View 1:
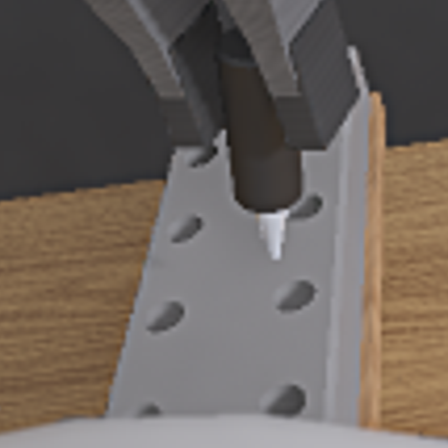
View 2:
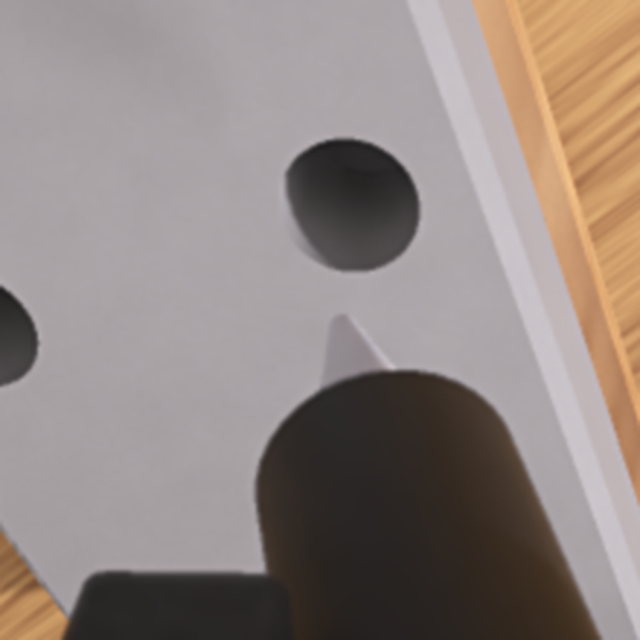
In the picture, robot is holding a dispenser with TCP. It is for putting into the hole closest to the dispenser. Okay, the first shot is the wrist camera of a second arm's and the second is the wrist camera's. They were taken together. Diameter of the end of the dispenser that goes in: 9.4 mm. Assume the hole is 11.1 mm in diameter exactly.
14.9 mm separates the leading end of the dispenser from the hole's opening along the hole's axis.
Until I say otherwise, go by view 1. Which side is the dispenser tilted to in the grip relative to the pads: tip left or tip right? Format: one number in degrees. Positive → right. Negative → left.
-13
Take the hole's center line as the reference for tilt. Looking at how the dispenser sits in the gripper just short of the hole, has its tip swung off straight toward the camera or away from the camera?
Its tip has swung 7° away from the camera.
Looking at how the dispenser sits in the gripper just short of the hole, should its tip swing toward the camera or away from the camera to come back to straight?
Its tip should swing 7° toward the camera.
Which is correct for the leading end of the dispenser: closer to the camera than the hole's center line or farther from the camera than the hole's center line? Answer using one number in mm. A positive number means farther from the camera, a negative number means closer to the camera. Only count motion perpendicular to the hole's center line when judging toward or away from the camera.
-2.0
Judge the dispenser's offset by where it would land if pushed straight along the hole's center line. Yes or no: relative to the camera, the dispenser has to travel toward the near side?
No
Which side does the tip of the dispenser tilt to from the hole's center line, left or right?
Left
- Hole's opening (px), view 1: [293, 295]
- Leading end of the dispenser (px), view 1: [275, 257]
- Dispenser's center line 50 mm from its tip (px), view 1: [257, 81]
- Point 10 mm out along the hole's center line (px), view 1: [281, 266]
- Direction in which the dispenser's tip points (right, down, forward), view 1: [0.08, 0.73, 0.68]
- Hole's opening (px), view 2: [349, 207]
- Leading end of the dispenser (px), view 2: [342, 326]
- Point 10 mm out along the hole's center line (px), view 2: [337, 267]
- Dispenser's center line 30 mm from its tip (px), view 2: [417, 582]
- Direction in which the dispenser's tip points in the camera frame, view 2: [-0.22, -0.62, 0.75]
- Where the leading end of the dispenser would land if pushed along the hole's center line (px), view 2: [360, 231]
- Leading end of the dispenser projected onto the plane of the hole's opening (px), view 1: [292, 301]
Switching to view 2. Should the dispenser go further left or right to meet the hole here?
left
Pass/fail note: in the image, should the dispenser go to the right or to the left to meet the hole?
To the left
